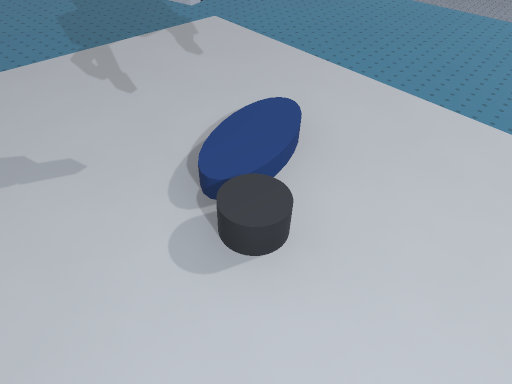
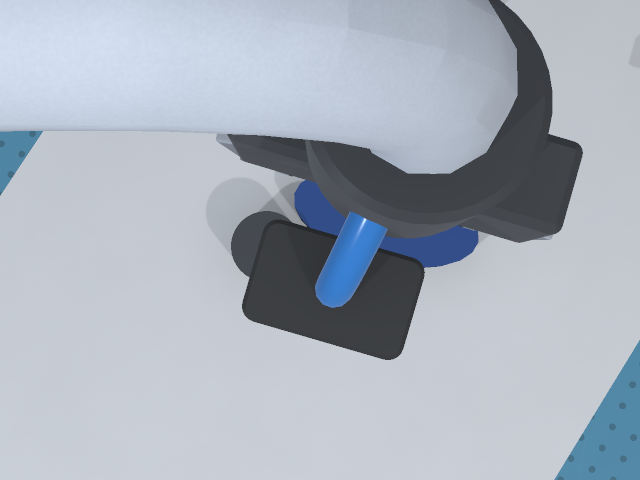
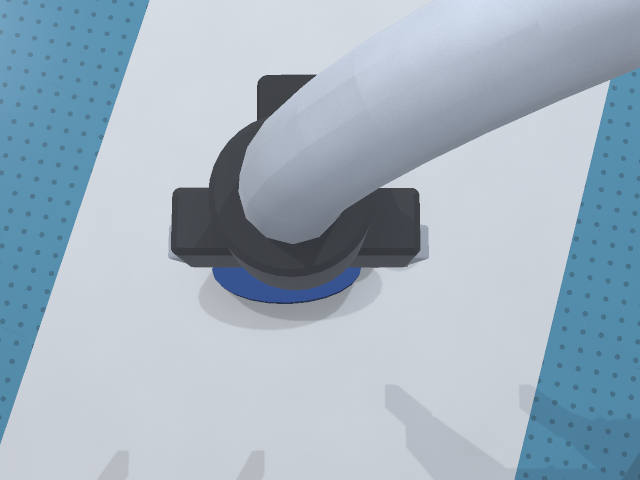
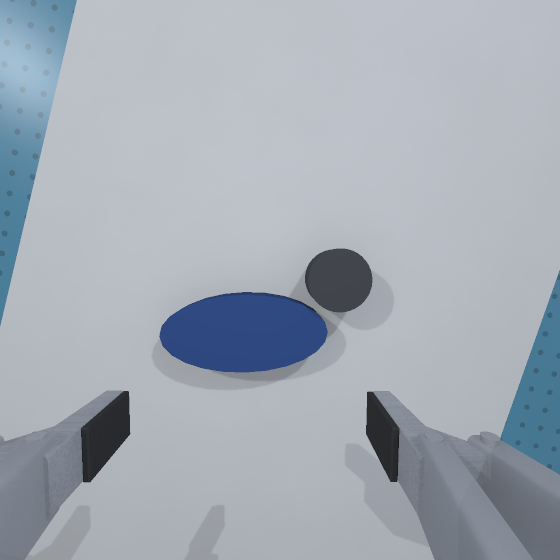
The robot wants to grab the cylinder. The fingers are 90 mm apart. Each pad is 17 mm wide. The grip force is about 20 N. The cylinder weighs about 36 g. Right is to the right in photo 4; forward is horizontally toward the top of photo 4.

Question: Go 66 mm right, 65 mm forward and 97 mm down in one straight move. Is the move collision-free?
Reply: Yes.
